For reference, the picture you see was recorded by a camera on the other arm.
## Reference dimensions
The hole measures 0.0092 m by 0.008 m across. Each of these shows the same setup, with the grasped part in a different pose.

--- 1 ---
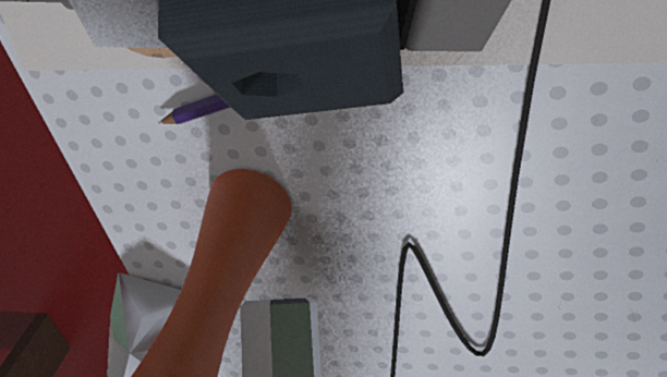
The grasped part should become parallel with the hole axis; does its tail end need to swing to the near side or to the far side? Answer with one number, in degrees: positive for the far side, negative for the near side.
0

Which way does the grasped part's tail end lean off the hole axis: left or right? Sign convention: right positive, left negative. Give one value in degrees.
0

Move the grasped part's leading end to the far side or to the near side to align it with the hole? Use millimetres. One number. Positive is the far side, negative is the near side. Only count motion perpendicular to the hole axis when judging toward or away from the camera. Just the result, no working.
0

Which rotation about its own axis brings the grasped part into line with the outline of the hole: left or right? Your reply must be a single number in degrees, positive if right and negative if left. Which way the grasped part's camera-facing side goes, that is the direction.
0
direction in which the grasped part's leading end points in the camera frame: [-0.05, -0.95, 0.30]
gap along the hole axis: 25 mm

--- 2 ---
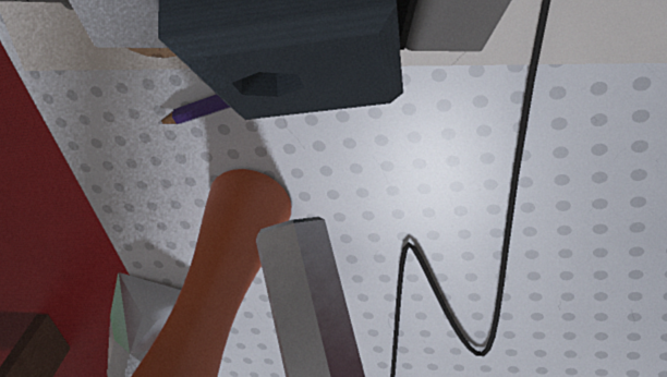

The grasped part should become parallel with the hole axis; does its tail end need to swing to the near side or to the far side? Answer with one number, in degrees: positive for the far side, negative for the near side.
2

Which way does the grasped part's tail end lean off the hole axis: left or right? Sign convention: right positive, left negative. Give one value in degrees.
10

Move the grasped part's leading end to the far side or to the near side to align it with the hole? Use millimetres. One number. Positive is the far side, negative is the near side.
0

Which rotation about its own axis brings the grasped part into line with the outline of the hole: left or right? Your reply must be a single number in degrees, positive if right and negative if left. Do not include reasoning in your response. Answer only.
-18
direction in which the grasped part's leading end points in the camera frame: [-0.23, -0.92, 0.32]
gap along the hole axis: 17 mm

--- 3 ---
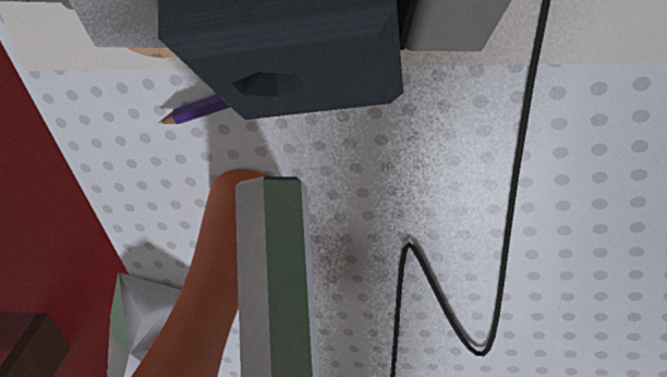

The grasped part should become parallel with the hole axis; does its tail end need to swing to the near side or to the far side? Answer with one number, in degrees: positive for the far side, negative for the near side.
0

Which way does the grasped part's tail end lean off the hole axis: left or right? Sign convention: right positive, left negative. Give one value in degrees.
0

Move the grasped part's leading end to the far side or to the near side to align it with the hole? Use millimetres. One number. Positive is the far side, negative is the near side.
0

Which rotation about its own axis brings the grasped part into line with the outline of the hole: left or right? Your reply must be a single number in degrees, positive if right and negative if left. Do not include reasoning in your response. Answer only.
-1
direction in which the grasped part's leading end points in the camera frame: [-0.05, -0.96, 0.29]
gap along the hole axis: 12 mm

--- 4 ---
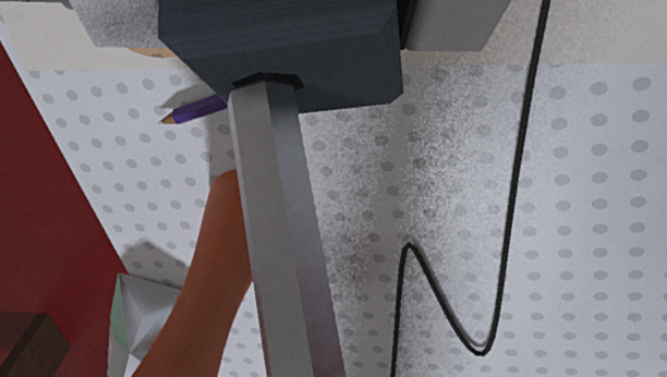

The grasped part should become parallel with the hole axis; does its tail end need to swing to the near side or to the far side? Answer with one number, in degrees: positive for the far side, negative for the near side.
2

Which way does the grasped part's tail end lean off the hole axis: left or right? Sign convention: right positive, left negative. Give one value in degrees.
6

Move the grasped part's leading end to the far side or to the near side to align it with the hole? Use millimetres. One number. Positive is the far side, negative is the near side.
-1

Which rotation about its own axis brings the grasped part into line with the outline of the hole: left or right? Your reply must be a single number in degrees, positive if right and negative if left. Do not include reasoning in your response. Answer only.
-22
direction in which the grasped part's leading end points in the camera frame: [-0.16, -0.93, 0.31]
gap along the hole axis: 1 mm

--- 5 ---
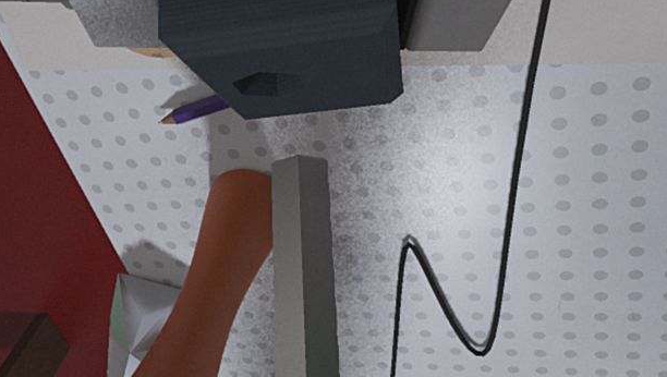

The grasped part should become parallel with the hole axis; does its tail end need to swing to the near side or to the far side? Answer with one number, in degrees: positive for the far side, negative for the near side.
6

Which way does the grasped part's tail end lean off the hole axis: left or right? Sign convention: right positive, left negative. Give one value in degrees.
-1

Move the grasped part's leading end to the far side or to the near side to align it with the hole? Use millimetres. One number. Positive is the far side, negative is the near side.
-12

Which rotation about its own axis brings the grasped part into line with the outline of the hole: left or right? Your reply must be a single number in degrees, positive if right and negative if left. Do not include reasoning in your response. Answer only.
-7
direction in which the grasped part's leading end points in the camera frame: [-0.03, -0.92, 0.39]
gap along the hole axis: 7 mm

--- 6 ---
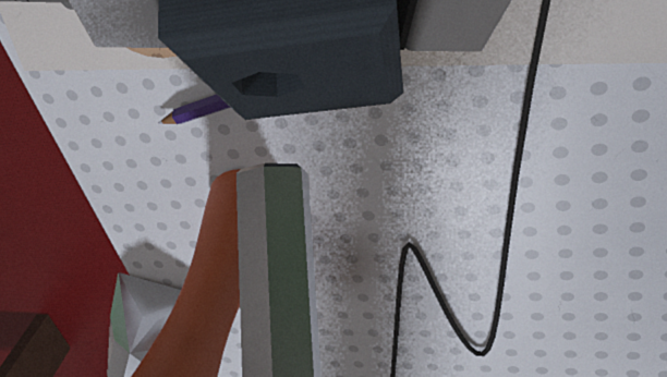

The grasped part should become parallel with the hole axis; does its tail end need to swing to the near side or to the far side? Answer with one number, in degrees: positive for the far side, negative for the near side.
0

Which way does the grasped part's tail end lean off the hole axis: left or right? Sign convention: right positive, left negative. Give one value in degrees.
0

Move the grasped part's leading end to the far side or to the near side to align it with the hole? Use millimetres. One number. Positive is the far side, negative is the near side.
0

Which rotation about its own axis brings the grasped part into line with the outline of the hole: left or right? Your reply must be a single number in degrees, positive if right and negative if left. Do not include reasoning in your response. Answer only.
0
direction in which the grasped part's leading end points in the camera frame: [-0.05, -0.96, 0.29]
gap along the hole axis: 10 mm

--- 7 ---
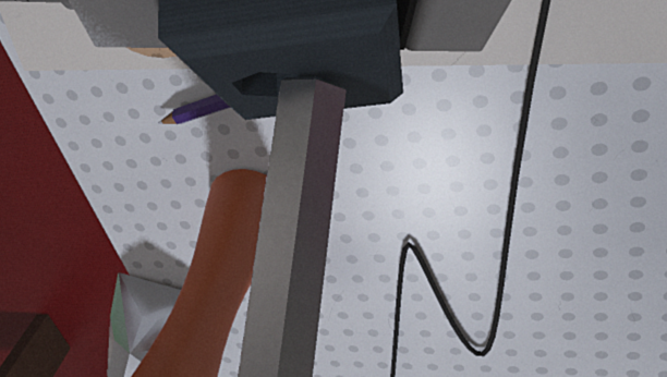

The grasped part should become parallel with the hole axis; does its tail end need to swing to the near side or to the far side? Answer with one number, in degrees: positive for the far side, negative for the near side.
-2

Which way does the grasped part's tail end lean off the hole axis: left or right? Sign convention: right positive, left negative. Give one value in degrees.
-11

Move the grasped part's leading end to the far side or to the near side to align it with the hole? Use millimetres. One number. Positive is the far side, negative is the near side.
1

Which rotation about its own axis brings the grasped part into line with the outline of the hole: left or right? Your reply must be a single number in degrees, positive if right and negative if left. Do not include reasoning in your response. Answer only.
-16
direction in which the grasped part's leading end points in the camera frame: [0.14, -0.96, 0.25]
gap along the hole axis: 1 mm

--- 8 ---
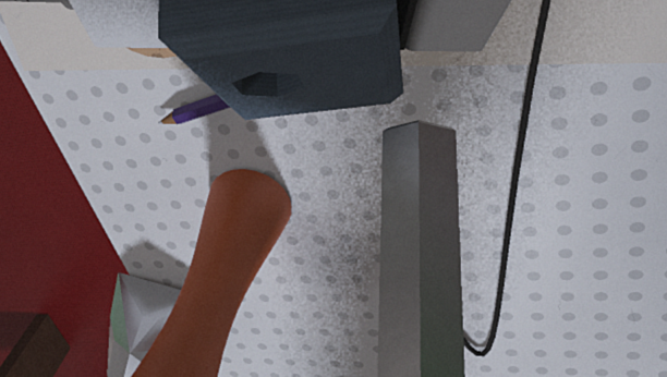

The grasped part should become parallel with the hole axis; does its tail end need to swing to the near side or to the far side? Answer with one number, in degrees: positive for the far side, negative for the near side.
9

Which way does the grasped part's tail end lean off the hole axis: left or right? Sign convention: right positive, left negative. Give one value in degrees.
-7

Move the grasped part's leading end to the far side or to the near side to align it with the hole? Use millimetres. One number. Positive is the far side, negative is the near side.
3

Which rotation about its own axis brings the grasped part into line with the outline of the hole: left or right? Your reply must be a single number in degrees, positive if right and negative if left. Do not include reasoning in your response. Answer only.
0
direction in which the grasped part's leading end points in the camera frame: [0.09, -0.90, 0.43]
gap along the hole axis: 8 mm
